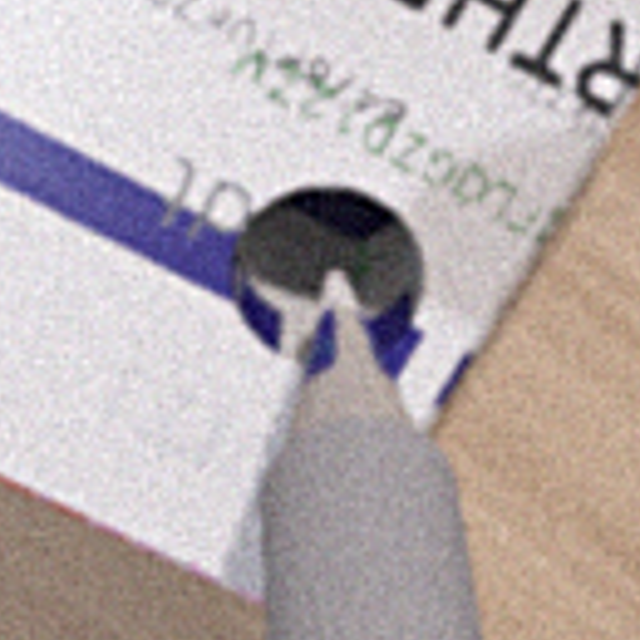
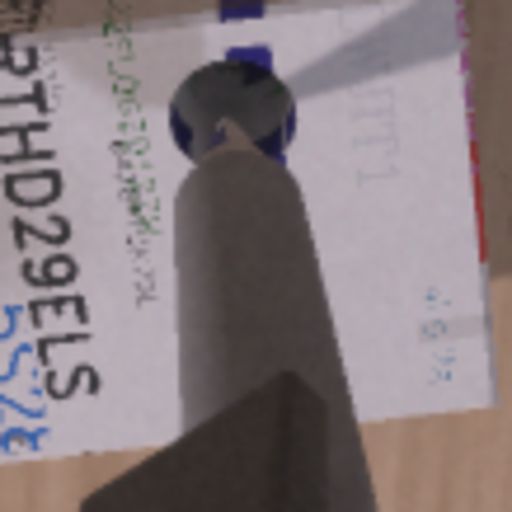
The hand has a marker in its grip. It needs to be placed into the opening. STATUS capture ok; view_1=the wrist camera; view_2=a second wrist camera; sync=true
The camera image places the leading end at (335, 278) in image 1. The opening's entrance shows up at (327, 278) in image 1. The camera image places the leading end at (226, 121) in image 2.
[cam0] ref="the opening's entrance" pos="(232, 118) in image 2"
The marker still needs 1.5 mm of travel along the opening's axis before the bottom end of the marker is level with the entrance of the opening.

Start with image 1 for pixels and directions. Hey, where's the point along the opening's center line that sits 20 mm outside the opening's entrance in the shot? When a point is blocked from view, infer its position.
(322, 369)
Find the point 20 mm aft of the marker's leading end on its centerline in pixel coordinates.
(348, 396)
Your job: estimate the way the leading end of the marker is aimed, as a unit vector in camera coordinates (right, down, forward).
[-0.10, -0.59, 0.80]
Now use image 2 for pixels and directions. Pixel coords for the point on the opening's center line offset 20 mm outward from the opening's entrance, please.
(231, 184)
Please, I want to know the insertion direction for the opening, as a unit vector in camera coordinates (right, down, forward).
[-0.03, -0.39, 0.92]
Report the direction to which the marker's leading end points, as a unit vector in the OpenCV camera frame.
[-0.09, -0.27, 0.96]
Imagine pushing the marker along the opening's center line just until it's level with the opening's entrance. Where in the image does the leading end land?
(226, 116)
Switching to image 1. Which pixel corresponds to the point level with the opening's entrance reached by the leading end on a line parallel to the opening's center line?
(335, 272)
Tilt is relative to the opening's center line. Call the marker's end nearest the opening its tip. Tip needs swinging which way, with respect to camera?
Away from the camera.
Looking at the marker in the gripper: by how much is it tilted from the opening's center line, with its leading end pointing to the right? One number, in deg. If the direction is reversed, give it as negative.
-4
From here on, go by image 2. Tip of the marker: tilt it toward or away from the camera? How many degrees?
Toward, 7°
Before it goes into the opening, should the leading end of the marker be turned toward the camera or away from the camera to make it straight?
toward
